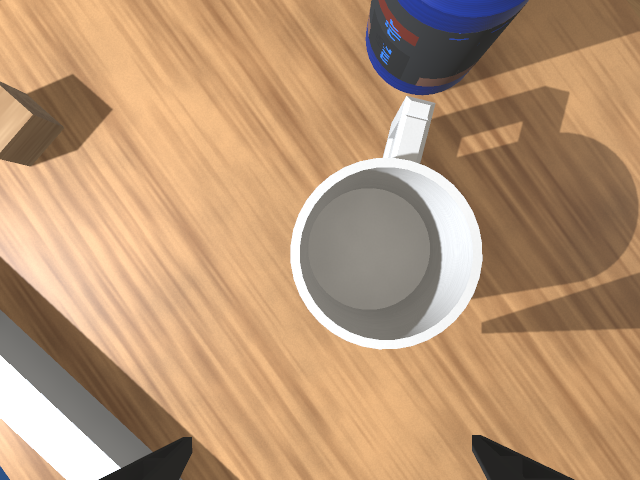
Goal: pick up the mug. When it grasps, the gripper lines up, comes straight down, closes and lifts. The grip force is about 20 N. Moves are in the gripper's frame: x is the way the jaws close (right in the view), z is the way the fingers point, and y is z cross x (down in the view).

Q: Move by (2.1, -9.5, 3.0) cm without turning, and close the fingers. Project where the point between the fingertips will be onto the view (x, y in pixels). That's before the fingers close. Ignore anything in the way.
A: (381, 161)

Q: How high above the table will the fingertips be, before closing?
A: 7.5 cm

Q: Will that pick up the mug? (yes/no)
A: no

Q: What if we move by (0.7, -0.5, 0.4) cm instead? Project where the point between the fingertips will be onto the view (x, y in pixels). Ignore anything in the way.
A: (353, 425)
